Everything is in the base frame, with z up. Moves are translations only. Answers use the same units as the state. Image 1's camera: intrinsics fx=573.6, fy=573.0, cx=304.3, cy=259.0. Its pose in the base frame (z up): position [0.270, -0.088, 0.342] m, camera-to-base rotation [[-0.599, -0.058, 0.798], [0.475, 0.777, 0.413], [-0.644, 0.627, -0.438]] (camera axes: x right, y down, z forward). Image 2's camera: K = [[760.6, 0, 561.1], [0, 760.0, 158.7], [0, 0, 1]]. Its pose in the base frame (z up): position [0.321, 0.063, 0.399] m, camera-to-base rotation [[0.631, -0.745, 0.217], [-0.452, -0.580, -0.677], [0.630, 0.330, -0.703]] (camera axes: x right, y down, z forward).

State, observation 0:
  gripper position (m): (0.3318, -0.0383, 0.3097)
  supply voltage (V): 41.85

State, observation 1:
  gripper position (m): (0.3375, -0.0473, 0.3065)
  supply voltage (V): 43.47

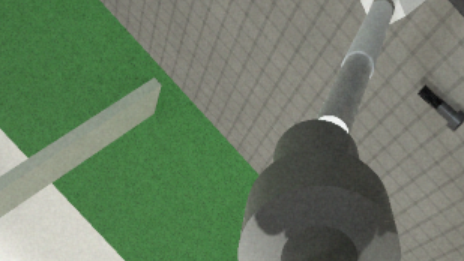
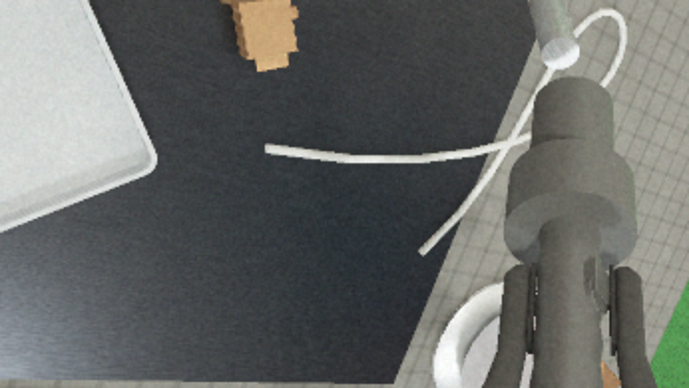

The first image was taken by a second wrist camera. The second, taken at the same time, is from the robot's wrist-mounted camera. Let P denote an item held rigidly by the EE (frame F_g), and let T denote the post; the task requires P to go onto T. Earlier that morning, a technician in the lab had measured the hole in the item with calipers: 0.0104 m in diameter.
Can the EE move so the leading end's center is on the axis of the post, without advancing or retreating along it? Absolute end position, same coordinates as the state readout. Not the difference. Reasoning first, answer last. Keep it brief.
Now at (0.3375, -0.0473, 0.3065)
Move by (0.0006, 0.0014, 0.0004)
x: 0.3375 + 0.0006 = 0.3381
y: -0.0473 + 0.0014 = -0.0459
z: 0.3065 + 0.0004 = 0.3069
=> (0.3381, -0.0459, 0.3069)
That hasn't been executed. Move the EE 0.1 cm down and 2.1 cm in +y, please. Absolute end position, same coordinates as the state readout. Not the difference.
(0.3375, -0.0263, 0.3055)
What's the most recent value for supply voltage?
43.47 V
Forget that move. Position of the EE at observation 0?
(0.3318, -0.0383, 0.3097)
